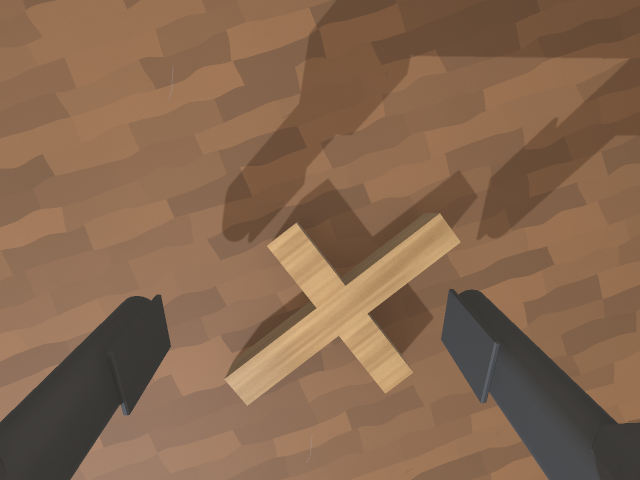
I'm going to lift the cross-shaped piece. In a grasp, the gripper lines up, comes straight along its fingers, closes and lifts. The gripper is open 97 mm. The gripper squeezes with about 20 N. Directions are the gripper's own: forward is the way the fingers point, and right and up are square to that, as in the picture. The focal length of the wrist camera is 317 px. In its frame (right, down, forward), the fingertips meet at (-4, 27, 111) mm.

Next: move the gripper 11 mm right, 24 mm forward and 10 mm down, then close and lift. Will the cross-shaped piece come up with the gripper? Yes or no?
Yes
